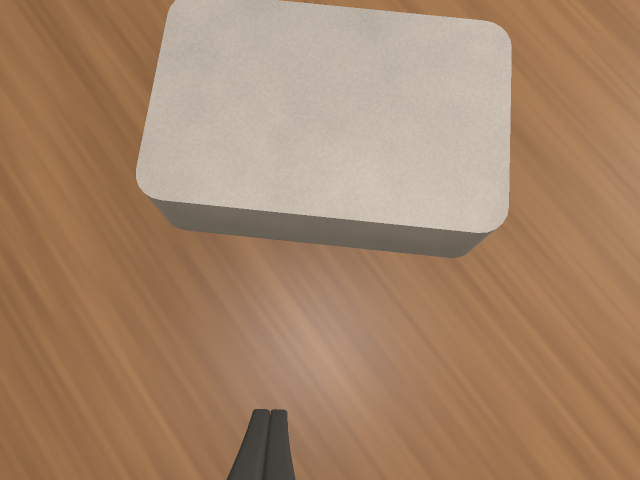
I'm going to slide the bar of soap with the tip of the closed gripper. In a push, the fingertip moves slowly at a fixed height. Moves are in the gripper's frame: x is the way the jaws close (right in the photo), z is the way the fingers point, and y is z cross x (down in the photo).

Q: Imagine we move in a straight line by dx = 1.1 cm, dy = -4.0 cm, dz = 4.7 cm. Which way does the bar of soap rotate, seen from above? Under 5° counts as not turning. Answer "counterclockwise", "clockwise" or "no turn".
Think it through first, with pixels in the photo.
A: The push goes from (270, 416) to (322, 176).
In the photo, it goes mostly up.
The center of mass is at (329, 129).
The push's line passes through the center of mass.
Pushing up, through the center of mass, slides it with almost no turn.
Answer: no turn
